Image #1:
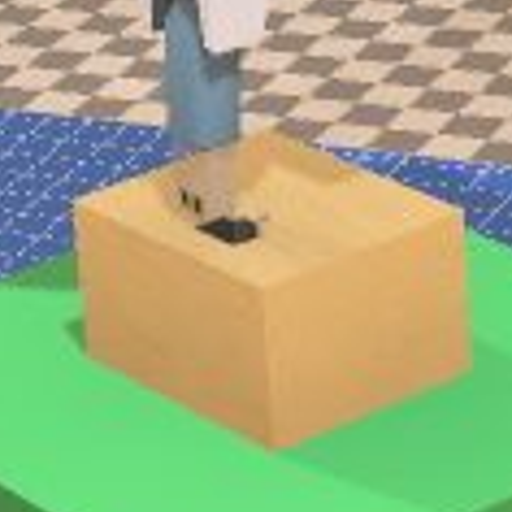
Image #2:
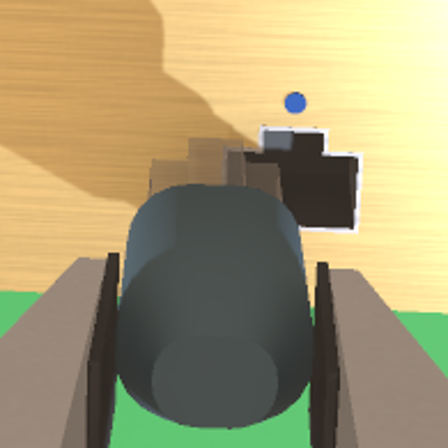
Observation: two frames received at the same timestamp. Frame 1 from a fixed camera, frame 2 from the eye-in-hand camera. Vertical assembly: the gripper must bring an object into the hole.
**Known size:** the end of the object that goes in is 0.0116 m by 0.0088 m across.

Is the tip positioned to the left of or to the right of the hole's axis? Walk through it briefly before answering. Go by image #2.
Tip at x=213, y=194, hole at x=290, y=190
Gap along the axis ≈ 2.5 mm
Pushed straight in, it lands at x=214, y=185
Its miss has a component of 76.5 px to the left
Scale that way ≈ 10.69 px/mm
Offset = 76.5 / 10.69 = 7.2 mm
Answer: Left
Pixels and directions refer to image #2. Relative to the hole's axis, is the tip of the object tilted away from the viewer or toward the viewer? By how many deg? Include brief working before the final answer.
If it were straight, the object would be seen about 20° from end-on
It's seen about 18° from end-on
Its tail end leans 20 - 18 = 2° toward the viewer, so its tip points away from the viewer
Answer: Away, 2°
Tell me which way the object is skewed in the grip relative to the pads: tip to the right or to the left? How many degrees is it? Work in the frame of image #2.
Left, 1°
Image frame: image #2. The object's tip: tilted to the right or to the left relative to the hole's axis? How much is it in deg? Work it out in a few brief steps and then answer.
Tip at x=213, y=194
30 mm back along its center line: x=214, y=312
If it were straight, that would be at x=200, y=328
The difference has a component of 13.4 px to the right
At about 12.9 px/mm, that's 13.4 / 12.9 = 1.0 mm
Its tail end leans asin(1.0 / 30) = 2° that way, so its tip points to the left
Answer: Left, 2°
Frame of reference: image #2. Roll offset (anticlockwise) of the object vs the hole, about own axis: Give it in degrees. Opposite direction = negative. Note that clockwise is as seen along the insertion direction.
0
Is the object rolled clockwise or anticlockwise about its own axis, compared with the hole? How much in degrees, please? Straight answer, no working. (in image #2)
0°
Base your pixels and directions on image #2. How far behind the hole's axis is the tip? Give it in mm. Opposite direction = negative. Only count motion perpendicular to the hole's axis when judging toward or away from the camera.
-0.2
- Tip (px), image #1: x=205, y=208
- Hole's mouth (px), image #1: x=228, y=231
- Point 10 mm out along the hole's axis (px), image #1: x=225, y=182
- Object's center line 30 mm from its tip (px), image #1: x=202, y=61
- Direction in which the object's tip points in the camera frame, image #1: [0.03, 0.92, 0.40]
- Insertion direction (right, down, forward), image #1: [0.09, 0.91, 0.40]
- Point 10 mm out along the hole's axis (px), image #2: x=291, y=229
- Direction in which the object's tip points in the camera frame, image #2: [0.04, -0.27, 0.96]
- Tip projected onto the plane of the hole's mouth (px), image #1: x=206, y=220
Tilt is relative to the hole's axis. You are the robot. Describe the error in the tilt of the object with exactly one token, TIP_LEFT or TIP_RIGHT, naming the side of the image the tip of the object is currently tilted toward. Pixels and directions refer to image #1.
TIP_LEFT
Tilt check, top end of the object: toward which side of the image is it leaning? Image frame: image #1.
Right
